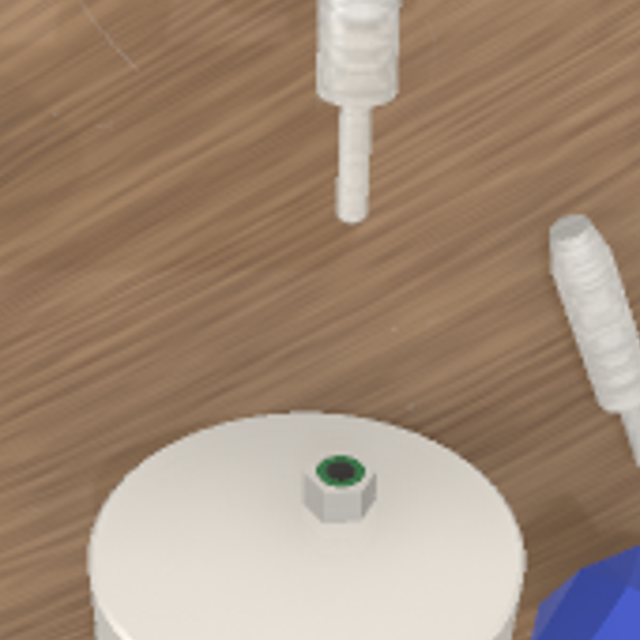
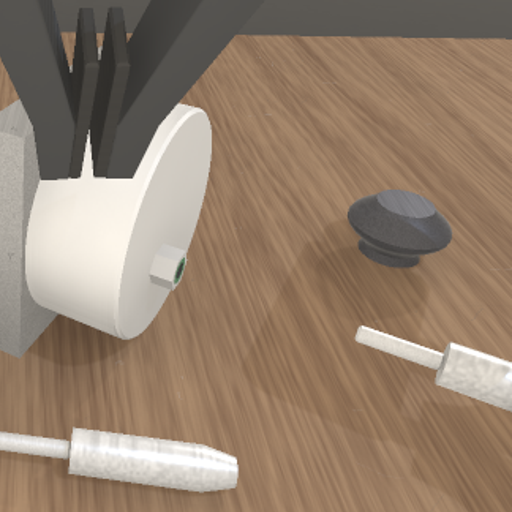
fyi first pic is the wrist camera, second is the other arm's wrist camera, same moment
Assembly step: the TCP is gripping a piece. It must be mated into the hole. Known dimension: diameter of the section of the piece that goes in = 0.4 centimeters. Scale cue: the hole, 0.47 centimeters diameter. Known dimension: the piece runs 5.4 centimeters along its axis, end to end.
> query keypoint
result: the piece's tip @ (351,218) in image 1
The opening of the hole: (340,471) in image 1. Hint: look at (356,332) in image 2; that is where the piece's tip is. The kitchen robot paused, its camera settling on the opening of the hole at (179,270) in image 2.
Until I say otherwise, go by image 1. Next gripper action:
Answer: It's lined up and straight, so push it straight in.
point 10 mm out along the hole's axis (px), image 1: (343,419)
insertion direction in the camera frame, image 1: [0.02, 0.94, 0.34]
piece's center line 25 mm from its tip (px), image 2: (478,375)
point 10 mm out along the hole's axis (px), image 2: (216,283)
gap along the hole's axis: 43.6 mm
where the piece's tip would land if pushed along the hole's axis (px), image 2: (179,271)
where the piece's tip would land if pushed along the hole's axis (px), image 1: (341,471)
